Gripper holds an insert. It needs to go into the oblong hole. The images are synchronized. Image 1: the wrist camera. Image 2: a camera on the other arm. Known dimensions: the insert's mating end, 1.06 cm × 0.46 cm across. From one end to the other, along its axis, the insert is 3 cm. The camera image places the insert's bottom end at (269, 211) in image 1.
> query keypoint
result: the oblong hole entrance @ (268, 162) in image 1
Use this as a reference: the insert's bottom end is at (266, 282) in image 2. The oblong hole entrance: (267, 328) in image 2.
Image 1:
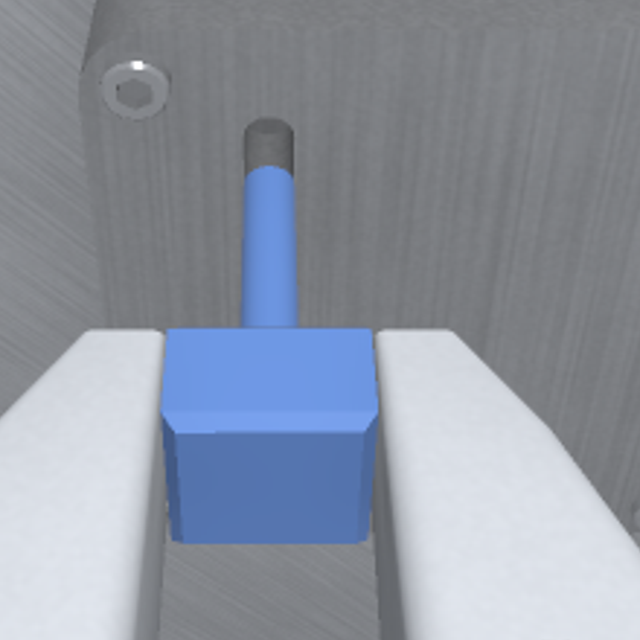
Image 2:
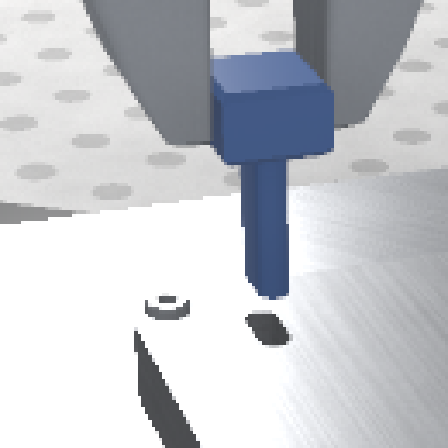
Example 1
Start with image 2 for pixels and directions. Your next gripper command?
It's lined up and straight, so push it straight in.
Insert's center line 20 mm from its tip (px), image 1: (269, 381)
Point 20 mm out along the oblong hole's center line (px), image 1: (268, 315)
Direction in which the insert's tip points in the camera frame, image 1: [0.00, -0.62, 0.78]
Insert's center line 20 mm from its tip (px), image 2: (262, 145)
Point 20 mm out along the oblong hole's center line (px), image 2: (264, 196)
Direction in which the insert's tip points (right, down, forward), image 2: [-0.03, 0.81, 0.59]
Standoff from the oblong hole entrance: 7.2 mm
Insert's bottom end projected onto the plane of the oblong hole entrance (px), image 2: (267, 328)
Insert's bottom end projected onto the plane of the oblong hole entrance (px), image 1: (269, 162)
